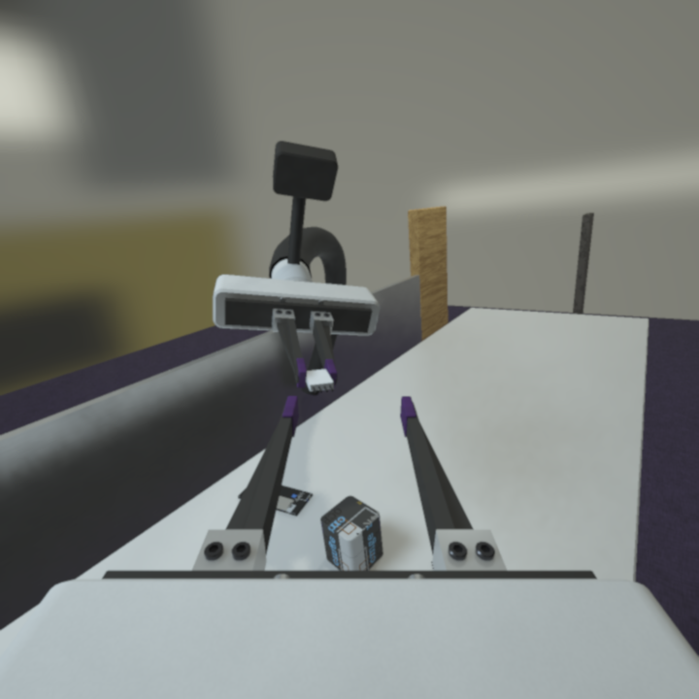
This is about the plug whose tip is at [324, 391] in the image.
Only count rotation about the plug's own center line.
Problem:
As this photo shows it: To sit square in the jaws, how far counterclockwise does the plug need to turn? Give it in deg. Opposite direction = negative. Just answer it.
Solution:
-8
